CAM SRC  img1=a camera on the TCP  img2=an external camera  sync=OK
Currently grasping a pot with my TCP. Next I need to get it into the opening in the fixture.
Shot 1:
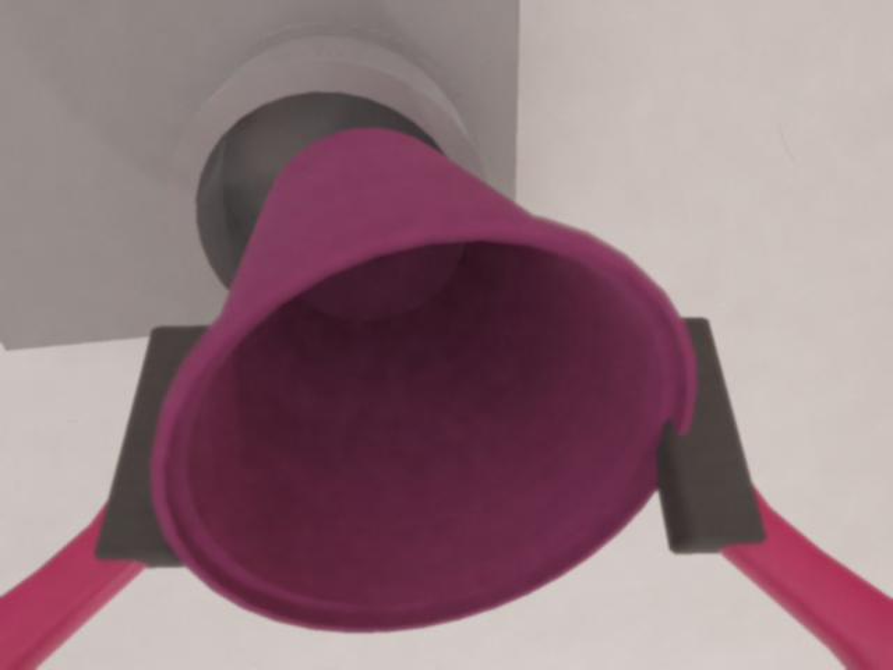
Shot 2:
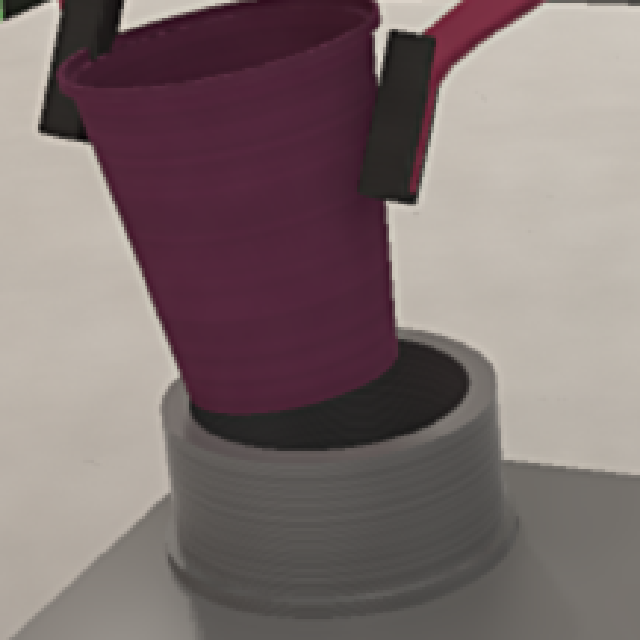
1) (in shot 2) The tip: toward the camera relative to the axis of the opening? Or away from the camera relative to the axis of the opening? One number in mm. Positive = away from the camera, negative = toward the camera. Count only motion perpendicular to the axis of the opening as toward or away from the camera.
2.3

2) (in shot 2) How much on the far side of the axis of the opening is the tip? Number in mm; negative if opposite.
2.3

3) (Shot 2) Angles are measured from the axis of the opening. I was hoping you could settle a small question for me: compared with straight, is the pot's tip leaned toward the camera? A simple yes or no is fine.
Yes

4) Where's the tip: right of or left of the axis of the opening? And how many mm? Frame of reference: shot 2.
Left, 5.7 mm

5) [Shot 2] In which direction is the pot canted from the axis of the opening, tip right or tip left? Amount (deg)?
Right, 7°

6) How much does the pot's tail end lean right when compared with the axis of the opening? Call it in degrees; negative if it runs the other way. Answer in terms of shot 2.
-7

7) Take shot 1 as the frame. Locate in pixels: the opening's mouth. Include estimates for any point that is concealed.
[336, 232]

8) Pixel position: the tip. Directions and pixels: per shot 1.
[370, 234]

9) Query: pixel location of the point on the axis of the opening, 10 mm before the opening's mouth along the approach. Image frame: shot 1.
[334, 257]

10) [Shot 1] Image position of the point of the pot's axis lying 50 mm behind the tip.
[434, 424]

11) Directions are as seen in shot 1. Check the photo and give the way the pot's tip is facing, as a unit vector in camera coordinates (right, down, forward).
[-0.25, -0.56, 0.79]

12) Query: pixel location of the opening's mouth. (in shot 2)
[329, 391]

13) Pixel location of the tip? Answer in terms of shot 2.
[293, 370]

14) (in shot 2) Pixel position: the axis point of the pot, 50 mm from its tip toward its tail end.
[227, 83]

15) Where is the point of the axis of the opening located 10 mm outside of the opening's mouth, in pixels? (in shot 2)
[324, 336]

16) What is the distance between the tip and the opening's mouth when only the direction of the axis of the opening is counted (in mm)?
3.3 mm

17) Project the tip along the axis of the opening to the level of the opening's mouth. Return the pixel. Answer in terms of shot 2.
[294, 388]

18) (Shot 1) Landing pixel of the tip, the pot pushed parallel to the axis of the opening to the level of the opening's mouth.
[370, 226]

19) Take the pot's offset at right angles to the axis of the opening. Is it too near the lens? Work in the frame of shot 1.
Yes

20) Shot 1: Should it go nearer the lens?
No

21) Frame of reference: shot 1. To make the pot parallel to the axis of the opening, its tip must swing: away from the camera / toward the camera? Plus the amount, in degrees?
Toward, 1°

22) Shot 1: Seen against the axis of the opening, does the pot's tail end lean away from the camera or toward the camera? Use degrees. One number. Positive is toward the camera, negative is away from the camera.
1

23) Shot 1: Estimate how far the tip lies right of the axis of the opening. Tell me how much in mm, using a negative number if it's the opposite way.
5.9

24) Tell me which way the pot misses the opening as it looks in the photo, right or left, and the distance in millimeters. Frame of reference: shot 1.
Right, 5.9 millimeters
